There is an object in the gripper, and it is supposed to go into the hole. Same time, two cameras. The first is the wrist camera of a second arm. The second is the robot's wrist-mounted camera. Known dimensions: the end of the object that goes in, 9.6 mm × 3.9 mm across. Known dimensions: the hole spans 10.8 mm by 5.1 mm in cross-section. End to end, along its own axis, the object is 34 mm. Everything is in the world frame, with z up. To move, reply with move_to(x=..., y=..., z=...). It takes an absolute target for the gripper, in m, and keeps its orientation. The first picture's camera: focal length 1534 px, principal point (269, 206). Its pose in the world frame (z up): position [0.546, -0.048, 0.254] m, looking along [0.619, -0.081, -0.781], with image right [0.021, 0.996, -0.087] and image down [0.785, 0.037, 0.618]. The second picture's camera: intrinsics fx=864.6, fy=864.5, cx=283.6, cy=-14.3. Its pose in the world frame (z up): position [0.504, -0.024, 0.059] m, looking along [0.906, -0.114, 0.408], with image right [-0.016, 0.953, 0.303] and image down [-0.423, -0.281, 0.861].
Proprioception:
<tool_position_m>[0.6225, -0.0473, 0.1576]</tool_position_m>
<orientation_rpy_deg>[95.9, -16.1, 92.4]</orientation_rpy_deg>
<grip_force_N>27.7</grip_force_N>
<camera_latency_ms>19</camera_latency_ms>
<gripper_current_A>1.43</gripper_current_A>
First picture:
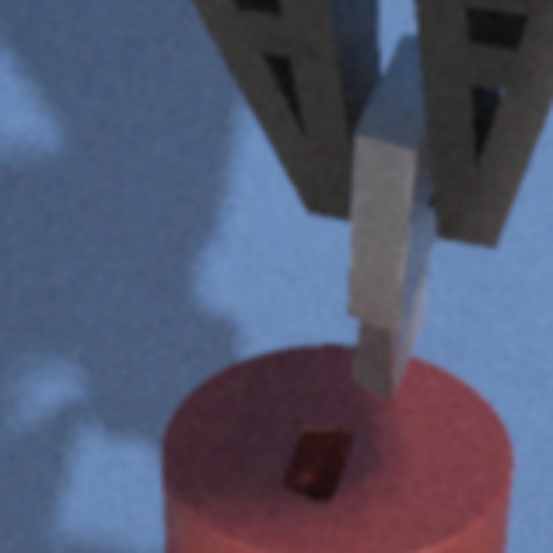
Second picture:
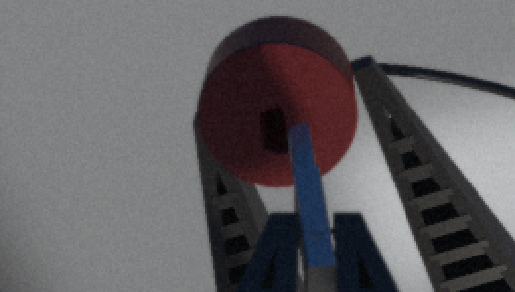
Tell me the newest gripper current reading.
1.43 A

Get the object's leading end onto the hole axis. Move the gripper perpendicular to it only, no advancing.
move_to(x=0.6222, y=-0.0534, z=0.1594)
